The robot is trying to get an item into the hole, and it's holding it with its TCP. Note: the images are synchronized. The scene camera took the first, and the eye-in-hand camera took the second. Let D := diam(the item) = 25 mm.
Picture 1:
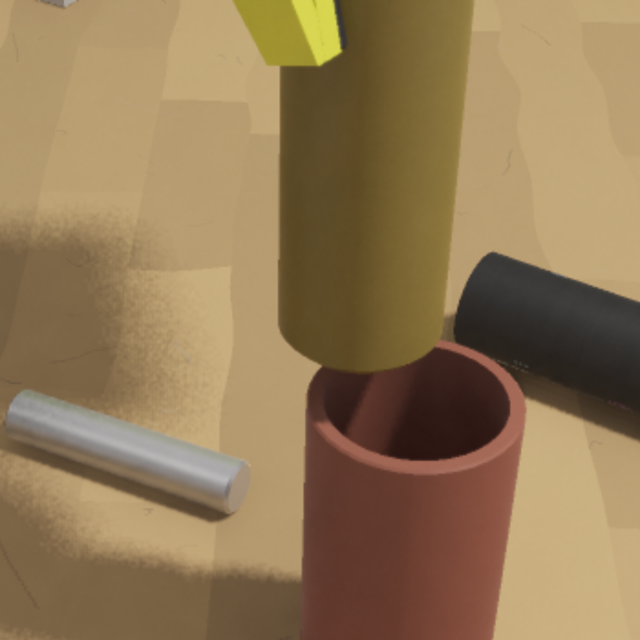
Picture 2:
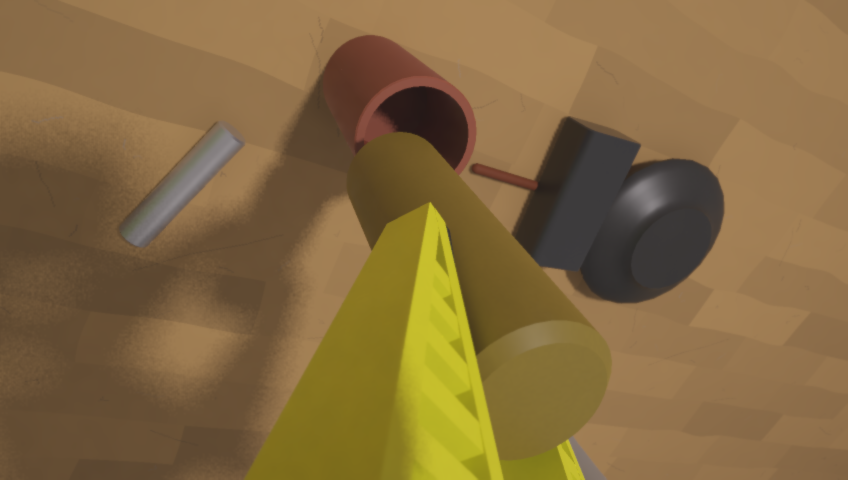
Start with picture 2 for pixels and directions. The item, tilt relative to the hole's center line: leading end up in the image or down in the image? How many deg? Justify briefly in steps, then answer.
Leading end at (394, 177)
50 mm back along its center line: (461, 284)
If it were straight, that would be at (461, 284)
The difference has a component of 0.0 px down in the image
At about 4.62 px/mm, that's 0.0 / 4.62 = 0.0 mm
Its tail end leans asin(0.0 / 50) = 0° that way
=> 0 degrees
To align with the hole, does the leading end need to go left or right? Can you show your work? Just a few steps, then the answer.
Leading end at (394, 177), hole at (417, 140)
Gap along the axis ≈ 8.5 mm
Pushed straight in, it lands at (386, 164)
Its miss has a component of 32.0 px left
Scale that way ≈ 3.66 px/mm
Offset = 32.0 / 3.66 = 8.7 mm
=> right
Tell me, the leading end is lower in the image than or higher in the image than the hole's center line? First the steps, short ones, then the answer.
Leading end at (394, 177), hole at (417, 140)
Gap along the axis ≈ 8.5 mm
Pushed straight in, it lands at (386, 164)
Its miss has a component of 20.8 px down in the image
Scale that way ≈ 3.55 px/mm
Offset = 20.8 / 3.55 = 5.9 mm
=> lower
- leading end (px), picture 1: (359, 331)
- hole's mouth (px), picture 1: (416, 399)
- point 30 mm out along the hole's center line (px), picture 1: (430, 231)
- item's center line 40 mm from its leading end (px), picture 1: (372, 90)
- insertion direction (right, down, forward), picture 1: [-0.02, 0.77, 0.64]
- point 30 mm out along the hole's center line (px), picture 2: (455, 185)
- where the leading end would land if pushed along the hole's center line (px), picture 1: (357, 376)
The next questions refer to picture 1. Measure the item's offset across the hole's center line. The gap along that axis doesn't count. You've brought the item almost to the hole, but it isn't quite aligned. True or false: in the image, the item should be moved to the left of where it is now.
False
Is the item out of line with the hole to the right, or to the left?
left
